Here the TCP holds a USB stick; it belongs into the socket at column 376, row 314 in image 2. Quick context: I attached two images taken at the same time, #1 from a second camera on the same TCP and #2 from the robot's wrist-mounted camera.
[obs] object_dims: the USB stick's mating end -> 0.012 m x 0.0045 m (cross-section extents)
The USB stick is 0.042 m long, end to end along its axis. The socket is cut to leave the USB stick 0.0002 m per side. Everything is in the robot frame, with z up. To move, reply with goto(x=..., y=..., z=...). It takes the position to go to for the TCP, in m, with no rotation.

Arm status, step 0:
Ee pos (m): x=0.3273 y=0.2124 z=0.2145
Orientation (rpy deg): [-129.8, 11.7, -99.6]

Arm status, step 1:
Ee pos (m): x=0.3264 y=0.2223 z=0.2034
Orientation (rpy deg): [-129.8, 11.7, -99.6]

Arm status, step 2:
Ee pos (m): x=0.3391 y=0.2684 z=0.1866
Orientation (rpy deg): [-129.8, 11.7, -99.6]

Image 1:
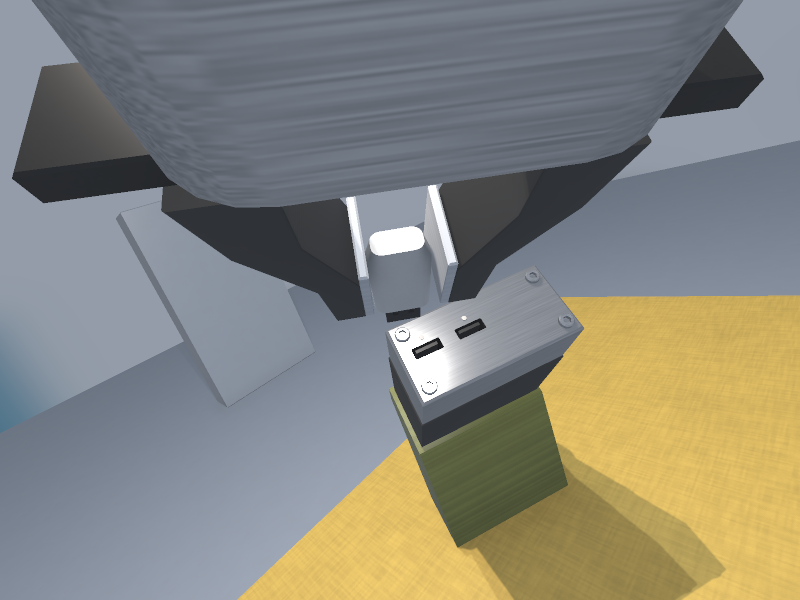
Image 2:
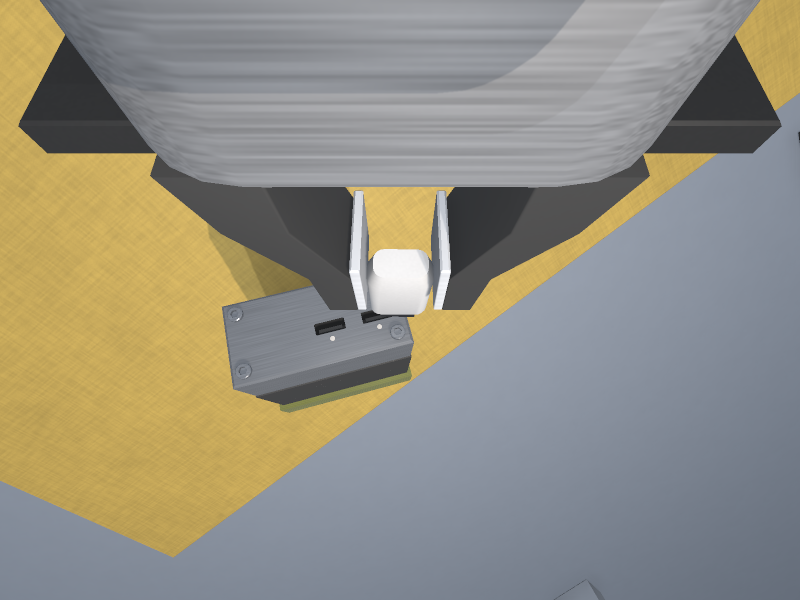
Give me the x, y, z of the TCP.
x=0.3391 y=0.2684 z=0.1866
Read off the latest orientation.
[-129.8, 11.7, -99.6]
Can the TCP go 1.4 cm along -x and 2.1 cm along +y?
goto(x=0.3251, y=0.2894, z=0.1866)
